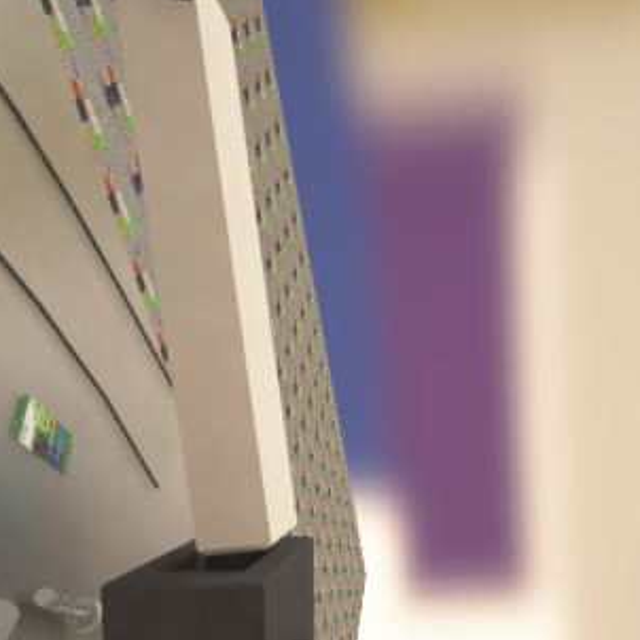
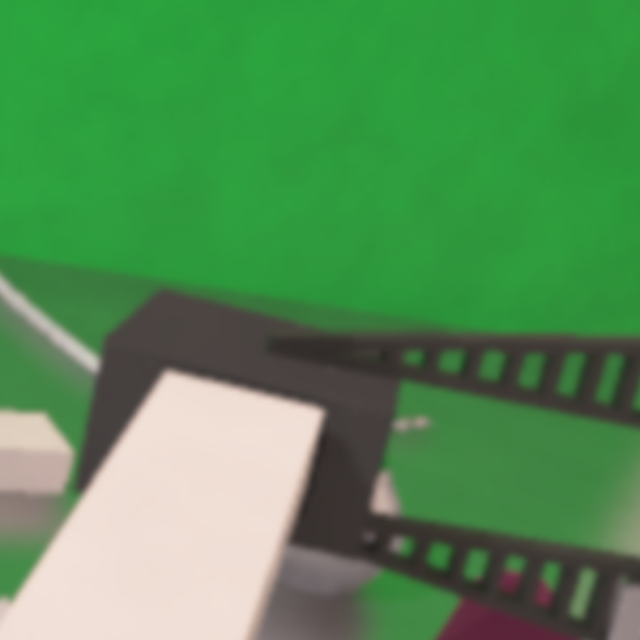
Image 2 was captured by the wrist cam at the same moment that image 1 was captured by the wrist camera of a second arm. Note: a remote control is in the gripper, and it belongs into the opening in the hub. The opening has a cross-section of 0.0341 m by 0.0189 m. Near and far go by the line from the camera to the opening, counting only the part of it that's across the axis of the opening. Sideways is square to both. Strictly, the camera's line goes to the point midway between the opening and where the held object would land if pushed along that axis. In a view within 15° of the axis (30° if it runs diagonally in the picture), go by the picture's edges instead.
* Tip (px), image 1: (252, 541)
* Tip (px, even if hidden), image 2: (238, 426)

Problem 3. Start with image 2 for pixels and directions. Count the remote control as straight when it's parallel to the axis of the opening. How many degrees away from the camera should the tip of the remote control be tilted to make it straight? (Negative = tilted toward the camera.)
6°

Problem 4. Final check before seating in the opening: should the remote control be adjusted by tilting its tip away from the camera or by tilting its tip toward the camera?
It should be adjusted by tilting its tip 6° away from the camera.
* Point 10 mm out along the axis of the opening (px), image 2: (226, 469)
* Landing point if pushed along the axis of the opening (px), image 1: (252, 556)
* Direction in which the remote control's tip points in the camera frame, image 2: [0.03, -0.38, 0.93]
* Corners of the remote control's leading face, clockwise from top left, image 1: (206, 555), (239, 535), (291, 529), (267, 548)
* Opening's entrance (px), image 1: (222, 556)
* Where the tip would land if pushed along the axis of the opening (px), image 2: (240, 421)
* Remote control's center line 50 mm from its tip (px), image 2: (187, 533)

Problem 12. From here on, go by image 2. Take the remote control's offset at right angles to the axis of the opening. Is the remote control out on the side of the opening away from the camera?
No

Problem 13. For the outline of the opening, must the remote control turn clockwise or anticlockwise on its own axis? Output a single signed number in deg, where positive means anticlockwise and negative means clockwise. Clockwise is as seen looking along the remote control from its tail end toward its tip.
0
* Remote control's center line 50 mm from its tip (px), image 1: (224, 344)
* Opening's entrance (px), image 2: (234, 455)

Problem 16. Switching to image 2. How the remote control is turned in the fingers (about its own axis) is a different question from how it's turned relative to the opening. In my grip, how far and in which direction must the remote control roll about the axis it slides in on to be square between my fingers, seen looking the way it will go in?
15° counterclockwise

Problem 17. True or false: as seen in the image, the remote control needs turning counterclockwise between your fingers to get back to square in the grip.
True
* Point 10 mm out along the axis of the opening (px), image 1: (221, 517)

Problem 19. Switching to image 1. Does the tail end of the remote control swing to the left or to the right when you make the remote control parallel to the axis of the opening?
Right

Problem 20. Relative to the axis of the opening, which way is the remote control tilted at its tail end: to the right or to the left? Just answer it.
Left

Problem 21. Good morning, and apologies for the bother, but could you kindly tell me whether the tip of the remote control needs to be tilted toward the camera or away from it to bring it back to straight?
Away

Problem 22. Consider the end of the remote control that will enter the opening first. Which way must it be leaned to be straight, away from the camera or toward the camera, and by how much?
Away from the camera, 2°
